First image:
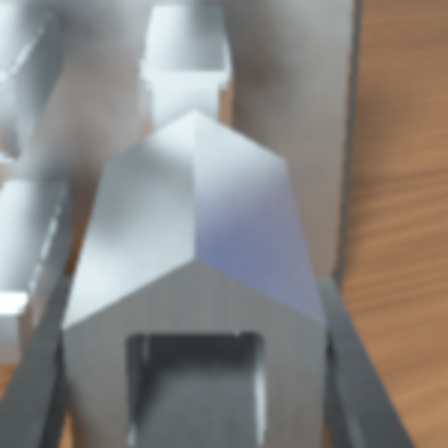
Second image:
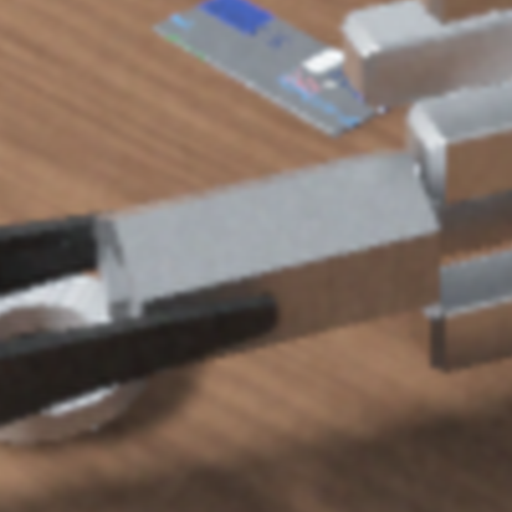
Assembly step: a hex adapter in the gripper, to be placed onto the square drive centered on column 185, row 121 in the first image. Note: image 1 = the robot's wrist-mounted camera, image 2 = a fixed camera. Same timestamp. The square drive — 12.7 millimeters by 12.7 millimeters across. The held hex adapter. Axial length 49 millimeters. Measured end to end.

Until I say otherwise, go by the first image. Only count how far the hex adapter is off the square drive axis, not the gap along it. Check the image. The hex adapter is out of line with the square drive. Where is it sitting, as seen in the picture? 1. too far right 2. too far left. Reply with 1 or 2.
1

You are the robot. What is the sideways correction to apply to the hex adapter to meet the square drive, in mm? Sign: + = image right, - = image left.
-2 mm

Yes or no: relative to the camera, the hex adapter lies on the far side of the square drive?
Yes

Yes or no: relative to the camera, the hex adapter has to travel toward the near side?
Yes

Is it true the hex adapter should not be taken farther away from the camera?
Yes
